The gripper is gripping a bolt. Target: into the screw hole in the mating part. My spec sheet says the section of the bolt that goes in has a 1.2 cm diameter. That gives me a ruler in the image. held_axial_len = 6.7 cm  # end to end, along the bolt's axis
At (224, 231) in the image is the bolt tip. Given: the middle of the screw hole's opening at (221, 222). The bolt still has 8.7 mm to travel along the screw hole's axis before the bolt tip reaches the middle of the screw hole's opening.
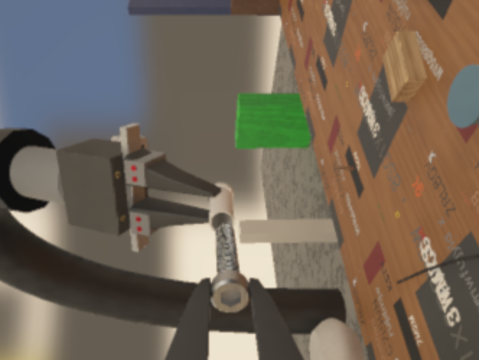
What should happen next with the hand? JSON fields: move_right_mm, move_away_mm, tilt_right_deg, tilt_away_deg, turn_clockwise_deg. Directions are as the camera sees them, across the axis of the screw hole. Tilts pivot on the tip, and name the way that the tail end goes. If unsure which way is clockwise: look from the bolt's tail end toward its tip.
{"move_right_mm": -1.6, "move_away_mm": -2.2, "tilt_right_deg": -1, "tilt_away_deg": 0, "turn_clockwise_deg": 0}
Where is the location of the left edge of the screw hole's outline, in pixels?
(211, 222)
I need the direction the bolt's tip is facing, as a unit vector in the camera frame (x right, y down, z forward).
[-0.02, -0.43, 0.90]
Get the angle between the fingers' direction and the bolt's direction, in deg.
1 deg
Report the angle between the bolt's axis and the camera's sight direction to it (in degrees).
27 deg
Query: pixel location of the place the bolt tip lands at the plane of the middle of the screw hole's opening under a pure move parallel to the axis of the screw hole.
(224, 225)
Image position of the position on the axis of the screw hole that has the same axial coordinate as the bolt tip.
(222, 228)
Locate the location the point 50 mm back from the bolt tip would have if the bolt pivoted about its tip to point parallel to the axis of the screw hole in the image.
(226, 276)
